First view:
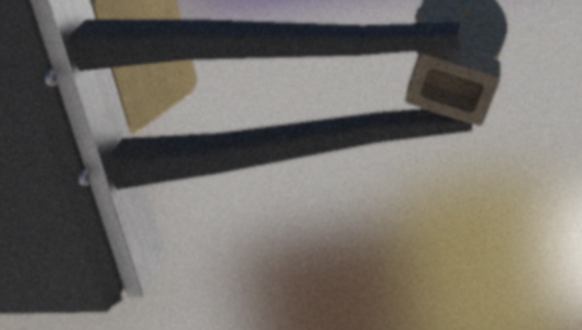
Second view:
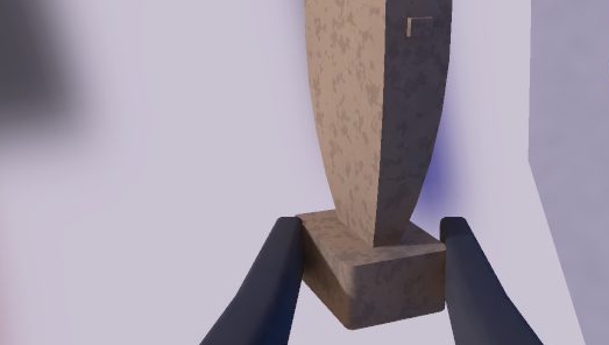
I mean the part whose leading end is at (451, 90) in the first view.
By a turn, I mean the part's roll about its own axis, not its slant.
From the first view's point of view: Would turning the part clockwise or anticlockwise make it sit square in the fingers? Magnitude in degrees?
25° anticlockwise
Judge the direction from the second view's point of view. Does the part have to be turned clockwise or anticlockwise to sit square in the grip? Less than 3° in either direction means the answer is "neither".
Clockwise
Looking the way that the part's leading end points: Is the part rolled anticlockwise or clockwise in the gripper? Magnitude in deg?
25° anticlockwise
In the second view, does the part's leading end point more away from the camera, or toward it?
Away
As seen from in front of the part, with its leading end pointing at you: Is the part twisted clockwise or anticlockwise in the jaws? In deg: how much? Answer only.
25° clockwise
